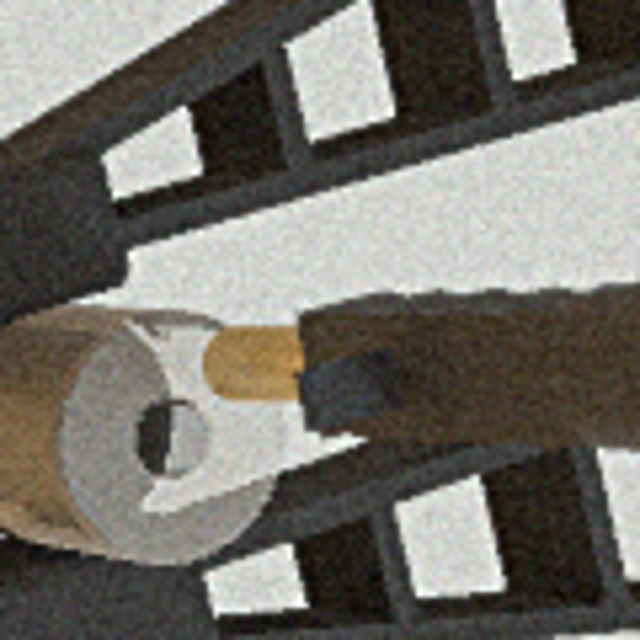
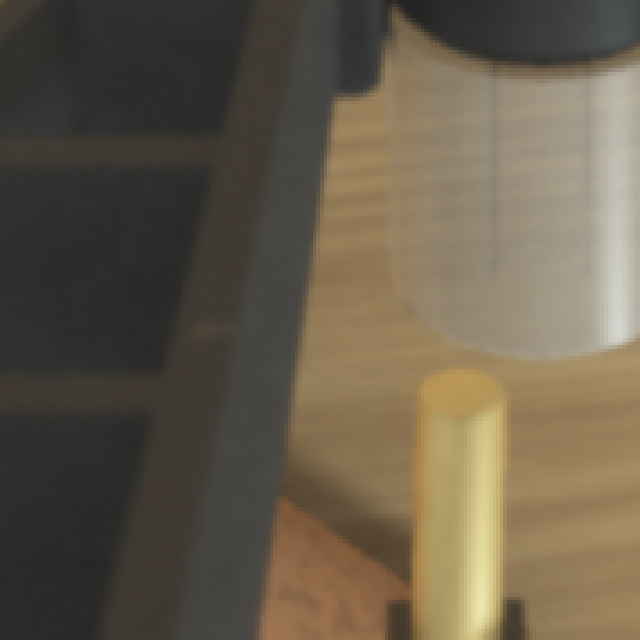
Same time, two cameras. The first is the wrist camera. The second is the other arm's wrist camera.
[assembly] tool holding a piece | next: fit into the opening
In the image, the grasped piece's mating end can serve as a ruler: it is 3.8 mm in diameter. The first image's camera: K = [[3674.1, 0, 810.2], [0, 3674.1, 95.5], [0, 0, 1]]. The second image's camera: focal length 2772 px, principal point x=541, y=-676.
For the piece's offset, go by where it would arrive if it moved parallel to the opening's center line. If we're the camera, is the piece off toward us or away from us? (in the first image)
away from us
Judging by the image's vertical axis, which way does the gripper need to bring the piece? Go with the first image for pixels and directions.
Down
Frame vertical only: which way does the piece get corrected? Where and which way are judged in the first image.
Toward the bottom
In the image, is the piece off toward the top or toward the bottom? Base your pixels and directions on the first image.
Top
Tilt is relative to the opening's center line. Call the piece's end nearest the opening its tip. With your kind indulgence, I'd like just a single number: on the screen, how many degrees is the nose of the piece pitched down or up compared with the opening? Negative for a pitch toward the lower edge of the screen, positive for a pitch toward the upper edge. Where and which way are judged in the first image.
-2.0°
